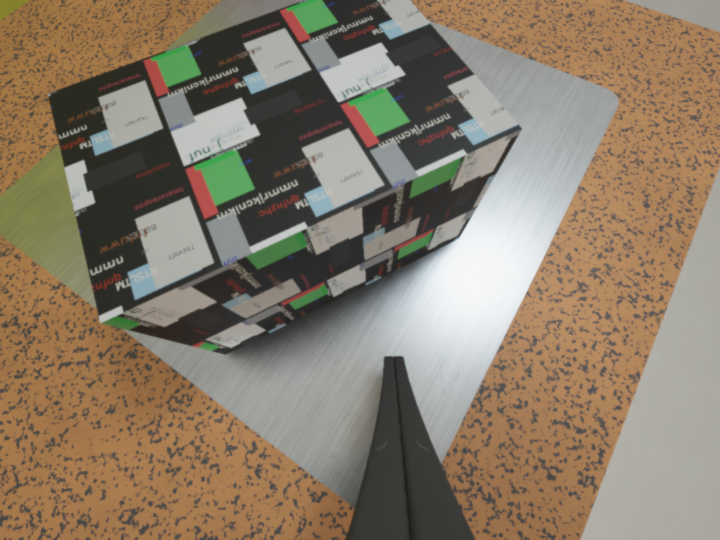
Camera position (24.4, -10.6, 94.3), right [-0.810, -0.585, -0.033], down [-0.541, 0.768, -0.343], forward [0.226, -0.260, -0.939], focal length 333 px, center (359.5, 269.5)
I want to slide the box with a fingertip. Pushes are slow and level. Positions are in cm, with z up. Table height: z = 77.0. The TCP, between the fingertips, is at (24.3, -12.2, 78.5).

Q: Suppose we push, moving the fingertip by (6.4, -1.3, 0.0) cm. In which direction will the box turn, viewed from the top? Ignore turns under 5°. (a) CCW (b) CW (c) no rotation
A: b
